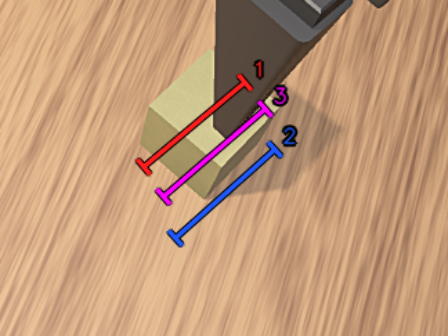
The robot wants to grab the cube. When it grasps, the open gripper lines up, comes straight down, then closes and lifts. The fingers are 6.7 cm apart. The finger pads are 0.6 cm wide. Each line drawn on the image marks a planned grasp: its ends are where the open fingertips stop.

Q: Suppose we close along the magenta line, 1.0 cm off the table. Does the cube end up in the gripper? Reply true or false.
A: true
